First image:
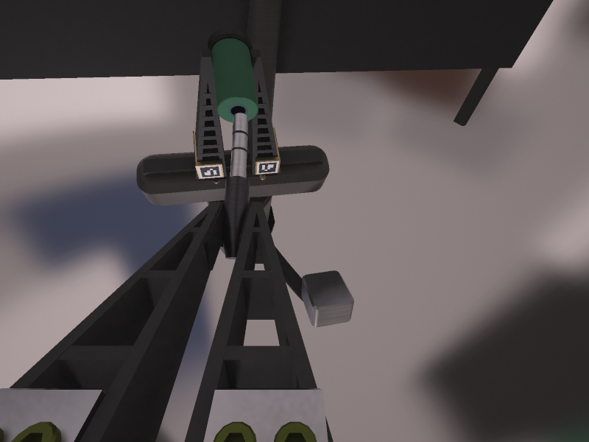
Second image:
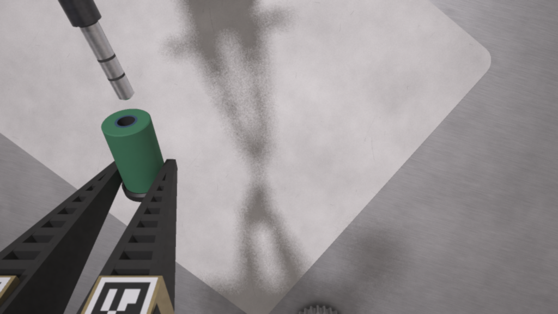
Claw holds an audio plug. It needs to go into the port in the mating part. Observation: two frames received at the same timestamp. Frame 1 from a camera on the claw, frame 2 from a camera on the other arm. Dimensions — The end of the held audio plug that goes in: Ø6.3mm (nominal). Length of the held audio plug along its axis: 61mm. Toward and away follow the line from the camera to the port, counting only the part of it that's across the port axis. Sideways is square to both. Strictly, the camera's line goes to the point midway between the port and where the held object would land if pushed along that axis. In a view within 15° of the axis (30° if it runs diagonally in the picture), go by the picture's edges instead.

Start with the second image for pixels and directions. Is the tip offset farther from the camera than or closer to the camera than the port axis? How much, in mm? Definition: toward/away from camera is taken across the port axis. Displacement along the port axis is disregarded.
5.1 mm farther

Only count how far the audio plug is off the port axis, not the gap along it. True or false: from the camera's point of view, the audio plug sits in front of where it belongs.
False

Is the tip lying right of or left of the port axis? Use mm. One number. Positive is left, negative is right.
-3.3

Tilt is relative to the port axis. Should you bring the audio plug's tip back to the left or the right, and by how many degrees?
The left, 9°

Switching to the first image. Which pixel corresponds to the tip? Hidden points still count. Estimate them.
(240, 115)

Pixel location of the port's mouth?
(238, 110)

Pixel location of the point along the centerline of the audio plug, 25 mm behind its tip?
(238, 169)

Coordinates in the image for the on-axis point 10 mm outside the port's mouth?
(240, 130)

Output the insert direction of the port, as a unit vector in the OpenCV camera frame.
[-0.15, -0.96, 0.25]

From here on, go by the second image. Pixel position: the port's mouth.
(126, 121)

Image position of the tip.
(127, 97)

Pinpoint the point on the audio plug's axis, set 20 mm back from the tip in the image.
(101, 49)

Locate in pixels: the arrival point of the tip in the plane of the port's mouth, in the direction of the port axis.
(132, 112)

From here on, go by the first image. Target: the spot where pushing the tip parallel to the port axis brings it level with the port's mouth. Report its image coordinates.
(239, 101)

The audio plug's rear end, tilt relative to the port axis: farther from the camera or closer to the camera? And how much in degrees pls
1° farther
